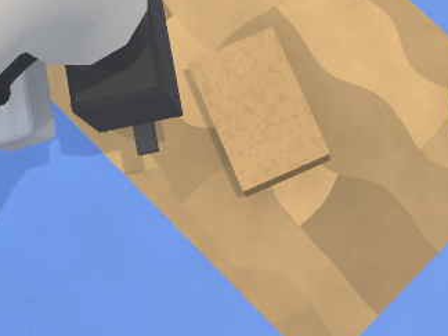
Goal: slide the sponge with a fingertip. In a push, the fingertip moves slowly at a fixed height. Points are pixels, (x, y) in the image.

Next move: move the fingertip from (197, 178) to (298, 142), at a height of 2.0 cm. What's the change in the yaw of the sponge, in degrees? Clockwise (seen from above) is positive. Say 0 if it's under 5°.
-44

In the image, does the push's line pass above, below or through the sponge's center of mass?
Below it
